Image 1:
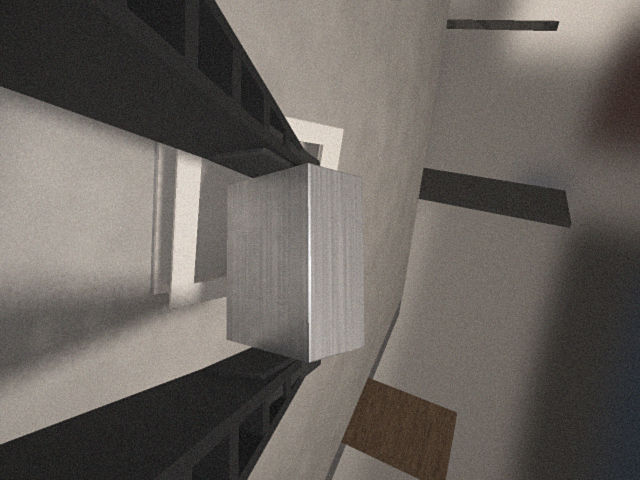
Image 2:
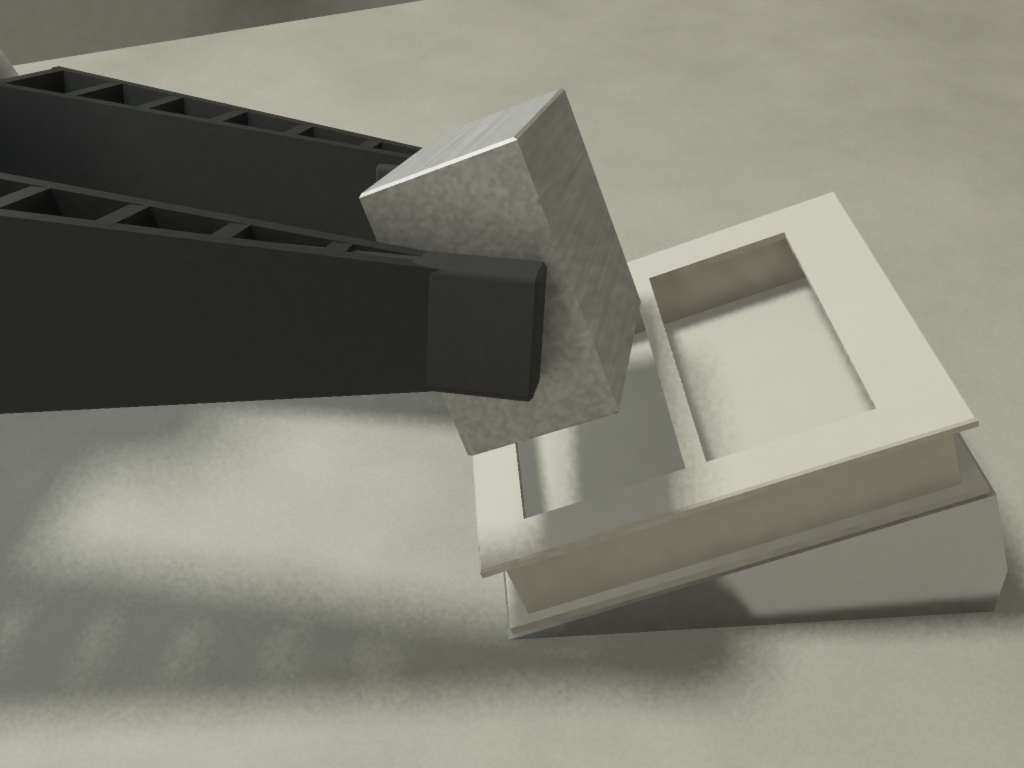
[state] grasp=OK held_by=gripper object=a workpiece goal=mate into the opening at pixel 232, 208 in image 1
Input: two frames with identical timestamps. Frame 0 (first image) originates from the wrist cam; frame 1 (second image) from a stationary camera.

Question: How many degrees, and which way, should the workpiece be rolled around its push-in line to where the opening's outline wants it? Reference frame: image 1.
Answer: 7° counterclockwise.
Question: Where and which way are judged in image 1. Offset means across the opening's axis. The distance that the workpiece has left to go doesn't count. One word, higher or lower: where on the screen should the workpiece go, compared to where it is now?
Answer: higher
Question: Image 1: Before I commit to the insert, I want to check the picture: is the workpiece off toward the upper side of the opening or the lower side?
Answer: It's off toward the lower side in the picture.
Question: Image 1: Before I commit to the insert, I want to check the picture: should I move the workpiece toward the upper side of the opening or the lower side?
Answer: Move it toward the upper side in the picture.
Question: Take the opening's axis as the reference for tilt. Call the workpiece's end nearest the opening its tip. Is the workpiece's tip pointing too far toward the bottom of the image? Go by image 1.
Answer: Yes
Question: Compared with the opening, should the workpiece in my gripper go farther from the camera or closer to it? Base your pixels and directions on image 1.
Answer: It should go closer to the camera.
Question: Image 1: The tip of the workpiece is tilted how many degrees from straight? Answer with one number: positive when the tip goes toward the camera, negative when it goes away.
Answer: -9°
